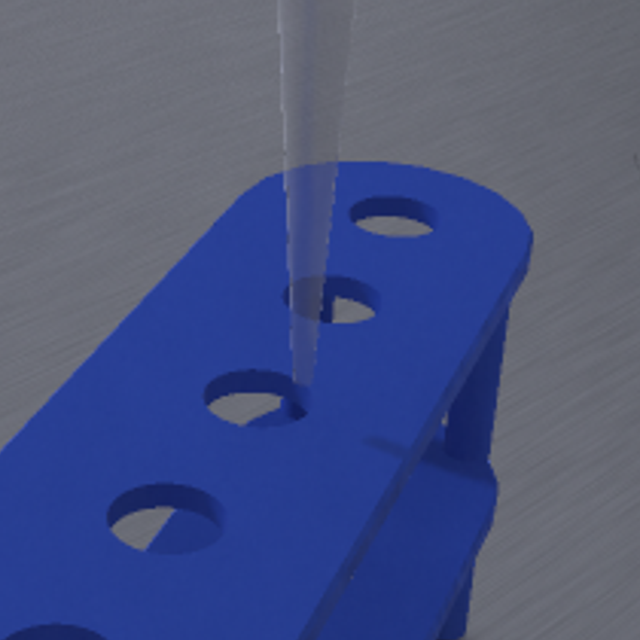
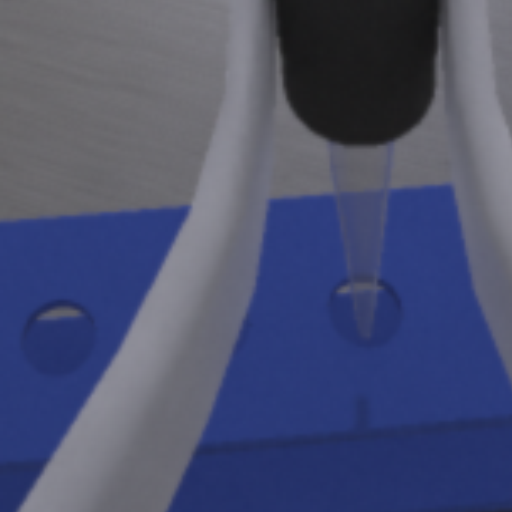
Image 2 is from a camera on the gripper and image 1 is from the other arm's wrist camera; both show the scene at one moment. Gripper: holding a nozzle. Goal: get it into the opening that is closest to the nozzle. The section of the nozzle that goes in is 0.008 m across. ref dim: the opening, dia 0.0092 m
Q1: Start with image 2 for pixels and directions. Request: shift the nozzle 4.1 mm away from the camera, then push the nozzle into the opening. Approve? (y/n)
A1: No. Tilt the nozzle's top 4 deg right, pivoting on its leading end. Then make that move, and guide it straight in.
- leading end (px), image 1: (302, 380)
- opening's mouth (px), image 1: (258, 397)
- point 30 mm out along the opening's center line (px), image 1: (279, 58)
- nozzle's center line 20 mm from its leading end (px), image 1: (311, 162)
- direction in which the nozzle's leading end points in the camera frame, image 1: [0.03, 0.84, 0.54]
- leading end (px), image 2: (364, 332)
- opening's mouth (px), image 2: (365, 310)
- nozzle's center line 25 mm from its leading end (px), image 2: (362, 231)
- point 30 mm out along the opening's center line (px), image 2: (382, 188)
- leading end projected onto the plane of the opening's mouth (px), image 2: (363, 344)
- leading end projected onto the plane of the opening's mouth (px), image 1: (300, 414)
